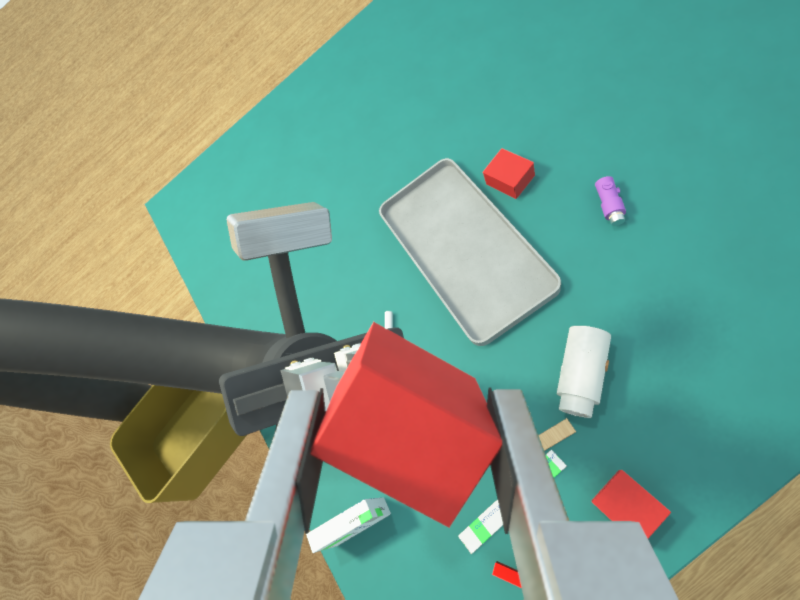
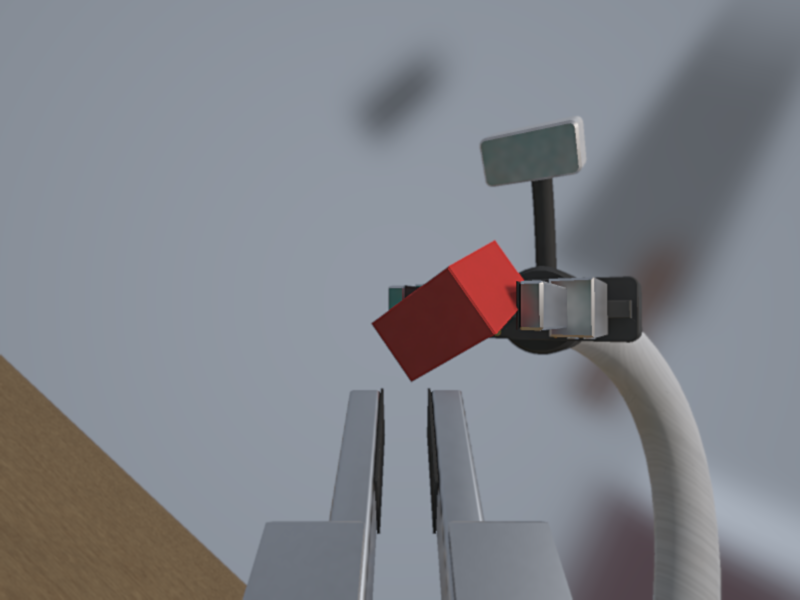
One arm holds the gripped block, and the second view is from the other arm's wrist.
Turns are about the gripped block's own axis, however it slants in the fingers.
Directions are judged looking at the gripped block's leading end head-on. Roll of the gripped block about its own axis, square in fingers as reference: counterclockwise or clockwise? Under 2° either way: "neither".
Counterclockwise

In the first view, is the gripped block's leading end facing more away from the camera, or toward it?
Away
